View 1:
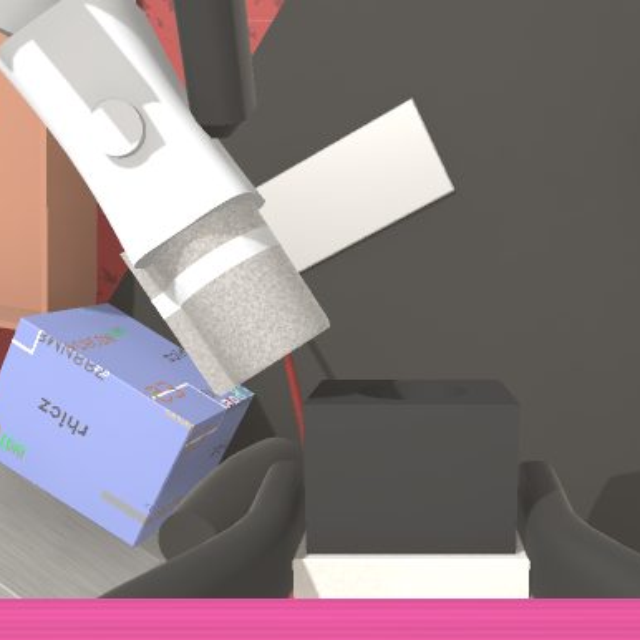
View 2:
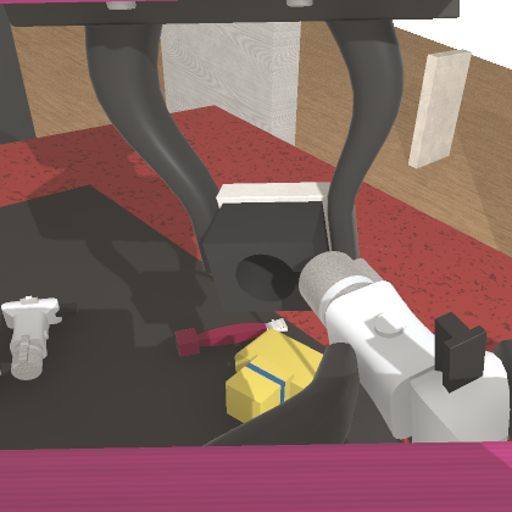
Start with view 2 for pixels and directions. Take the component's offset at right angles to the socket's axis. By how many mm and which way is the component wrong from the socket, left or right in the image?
14 mm right

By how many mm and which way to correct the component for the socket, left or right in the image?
14 mm left

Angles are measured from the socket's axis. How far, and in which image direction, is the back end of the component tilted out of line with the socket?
30° to the right

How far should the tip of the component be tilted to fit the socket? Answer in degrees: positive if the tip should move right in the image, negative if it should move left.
+30°

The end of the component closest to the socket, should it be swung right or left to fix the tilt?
It should be swung right.

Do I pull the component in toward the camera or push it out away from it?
Push it out away from the camera, 10 mm.
